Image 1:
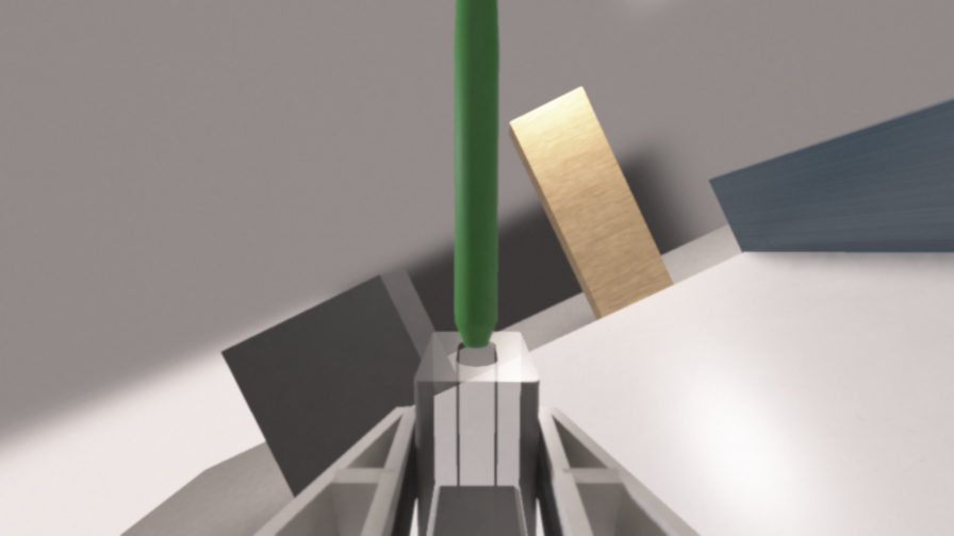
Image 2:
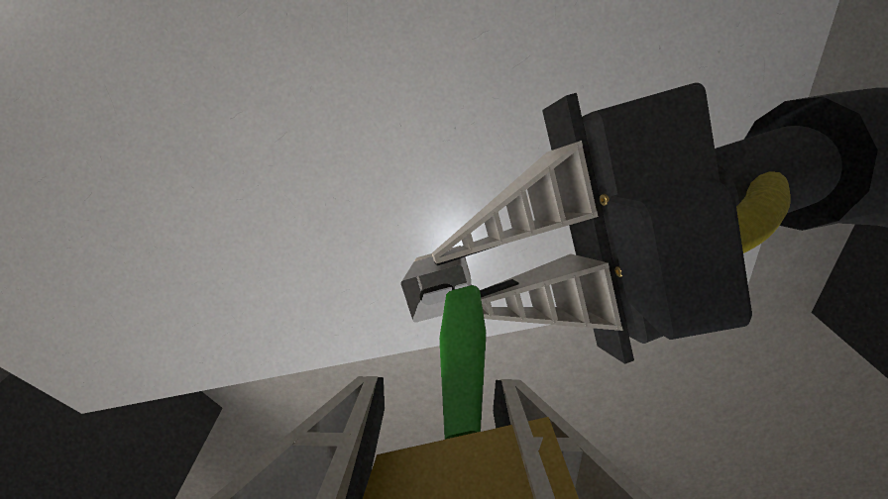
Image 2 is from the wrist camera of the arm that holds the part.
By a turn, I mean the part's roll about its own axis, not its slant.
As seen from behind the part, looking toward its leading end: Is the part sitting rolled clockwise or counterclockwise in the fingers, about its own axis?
Counterclockwise
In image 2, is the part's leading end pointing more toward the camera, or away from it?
Away
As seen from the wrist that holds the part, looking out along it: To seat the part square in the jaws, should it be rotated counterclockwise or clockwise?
Clockwise
